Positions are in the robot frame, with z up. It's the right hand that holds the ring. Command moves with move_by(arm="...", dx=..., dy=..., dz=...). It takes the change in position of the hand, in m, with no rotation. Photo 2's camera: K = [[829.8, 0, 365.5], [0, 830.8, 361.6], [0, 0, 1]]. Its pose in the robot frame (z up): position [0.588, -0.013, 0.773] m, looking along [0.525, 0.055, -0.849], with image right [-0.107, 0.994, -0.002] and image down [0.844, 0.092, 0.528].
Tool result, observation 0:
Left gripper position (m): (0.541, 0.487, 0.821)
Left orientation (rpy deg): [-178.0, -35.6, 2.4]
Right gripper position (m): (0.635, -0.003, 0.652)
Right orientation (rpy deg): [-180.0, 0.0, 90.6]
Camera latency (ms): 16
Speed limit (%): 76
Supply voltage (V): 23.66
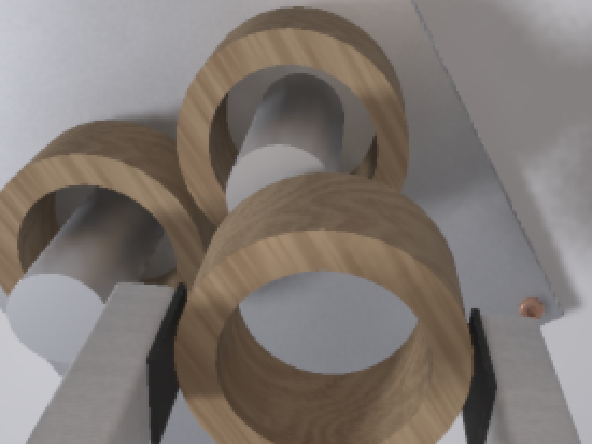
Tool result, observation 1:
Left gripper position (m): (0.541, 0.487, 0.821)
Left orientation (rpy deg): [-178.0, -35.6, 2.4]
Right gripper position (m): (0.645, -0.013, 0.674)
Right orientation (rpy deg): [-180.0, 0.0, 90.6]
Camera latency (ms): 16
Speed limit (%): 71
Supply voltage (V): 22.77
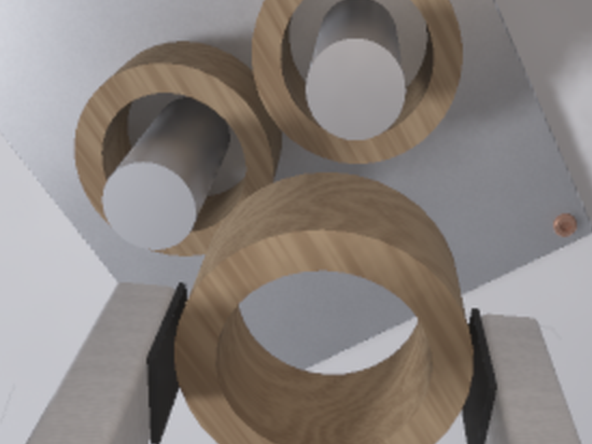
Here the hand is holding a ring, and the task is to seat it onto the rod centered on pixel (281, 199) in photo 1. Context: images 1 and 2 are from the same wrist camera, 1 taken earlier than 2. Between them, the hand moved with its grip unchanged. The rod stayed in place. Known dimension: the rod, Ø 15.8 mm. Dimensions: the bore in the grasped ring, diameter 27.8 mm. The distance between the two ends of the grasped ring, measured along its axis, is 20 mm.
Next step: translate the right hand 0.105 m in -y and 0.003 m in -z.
move_by(arm="right", dx=0.000, dy=-0.105, dz=-0.003)
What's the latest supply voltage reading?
22.77 V
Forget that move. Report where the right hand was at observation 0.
(0.635, -0.003, 0.652)
